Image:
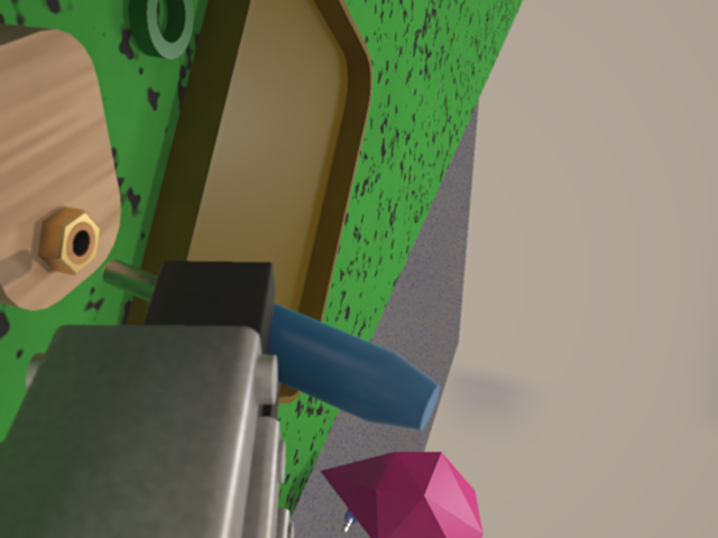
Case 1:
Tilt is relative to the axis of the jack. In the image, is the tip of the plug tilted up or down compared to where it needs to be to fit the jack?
up

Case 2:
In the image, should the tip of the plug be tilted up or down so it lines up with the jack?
down

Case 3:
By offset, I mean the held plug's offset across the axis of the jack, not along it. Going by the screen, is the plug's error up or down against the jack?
The error is down on the screen.

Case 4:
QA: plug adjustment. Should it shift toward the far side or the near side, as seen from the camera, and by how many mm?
Far side, 2 mm

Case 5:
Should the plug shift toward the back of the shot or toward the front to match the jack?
Toward the back

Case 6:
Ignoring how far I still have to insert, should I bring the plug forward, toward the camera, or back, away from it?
I should bring it back.

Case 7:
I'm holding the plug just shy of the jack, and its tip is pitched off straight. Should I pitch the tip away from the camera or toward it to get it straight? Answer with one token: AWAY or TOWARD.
TOWARD

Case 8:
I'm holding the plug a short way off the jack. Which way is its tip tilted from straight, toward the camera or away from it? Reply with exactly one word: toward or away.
away

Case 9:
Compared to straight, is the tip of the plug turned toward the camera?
No
